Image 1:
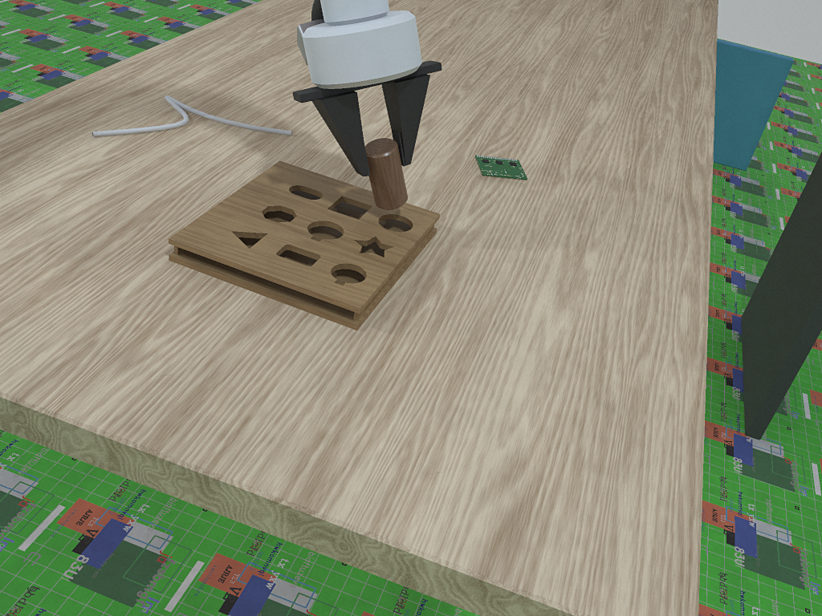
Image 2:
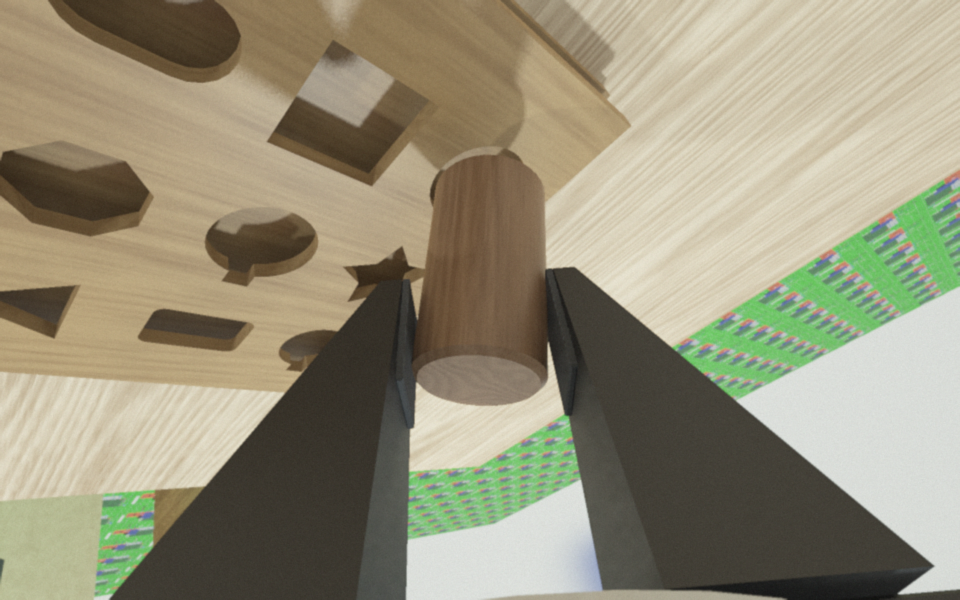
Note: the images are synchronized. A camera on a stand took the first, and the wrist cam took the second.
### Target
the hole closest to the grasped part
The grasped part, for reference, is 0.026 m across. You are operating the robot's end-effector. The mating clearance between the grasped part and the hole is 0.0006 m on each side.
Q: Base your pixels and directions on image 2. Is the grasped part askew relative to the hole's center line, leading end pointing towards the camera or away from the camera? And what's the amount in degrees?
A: 6 deg away
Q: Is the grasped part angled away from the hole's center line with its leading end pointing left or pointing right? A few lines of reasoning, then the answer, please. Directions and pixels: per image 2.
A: Leading end at (490, 193)
30 mm back along its center line: (483, 297)
If it were straight, that would be at (533, 293)
The difference has a component of 47.1 px left
At about 4.8 px/mm, that's 47.1 / 4.8 = 9.8 mm
Its back end leans asin(9.8 / 30) = 19° that way, so its leading end points right
=> right
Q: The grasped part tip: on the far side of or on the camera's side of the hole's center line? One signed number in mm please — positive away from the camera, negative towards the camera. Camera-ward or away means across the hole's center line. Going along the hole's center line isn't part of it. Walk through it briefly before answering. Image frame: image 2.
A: Image 2: leading end at (490, 193), hole at (478, 187)
Image 1: leading end at (391, 201), hole at (395, 222)
Let g be the gap along the axis, d the offset away from image 2's camera, and s the offset to the right in image 2
s ≈ 2.2 mm
In image 2 it looks 2.4 mm out along the axis: 0.74 g + 0.67 d - 0.01 s = 2.4
In image 1 it looks 16.2 mm out along the axis: 0.88 g - 0.35 d + 0.33 s = 16.2
Solving: g = 13.2 mm, d = -11.0 mm
=> -11.0
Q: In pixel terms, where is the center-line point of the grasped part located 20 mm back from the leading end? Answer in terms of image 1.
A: (387, 179)
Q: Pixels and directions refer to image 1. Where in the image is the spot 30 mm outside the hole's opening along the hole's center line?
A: (401, 188)
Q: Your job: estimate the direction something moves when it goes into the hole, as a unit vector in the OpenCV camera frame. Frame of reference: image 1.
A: [-0.16, 0.81, 0.56]
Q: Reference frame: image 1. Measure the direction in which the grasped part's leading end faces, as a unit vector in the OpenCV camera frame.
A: [0.16, 0.73, 0.66]
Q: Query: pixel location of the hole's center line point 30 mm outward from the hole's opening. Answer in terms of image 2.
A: (514, 273)
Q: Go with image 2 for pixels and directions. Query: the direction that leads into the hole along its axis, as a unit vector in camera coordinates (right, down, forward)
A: [-0.29, -0.81, 0.51]
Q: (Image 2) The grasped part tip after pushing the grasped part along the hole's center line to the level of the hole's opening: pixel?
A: (474, 156)
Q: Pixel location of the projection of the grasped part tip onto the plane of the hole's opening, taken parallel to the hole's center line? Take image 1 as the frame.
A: (389, 215)
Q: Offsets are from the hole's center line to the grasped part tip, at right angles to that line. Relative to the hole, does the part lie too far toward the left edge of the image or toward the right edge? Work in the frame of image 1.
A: It lies too far toward the left edge.
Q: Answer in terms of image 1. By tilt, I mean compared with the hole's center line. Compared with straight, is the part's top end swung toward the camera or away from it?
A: The top end is swung toward the camera.
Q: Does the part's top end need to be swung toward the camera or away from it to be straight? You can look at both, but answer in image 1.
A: The top end needs to be swung away from the camera.
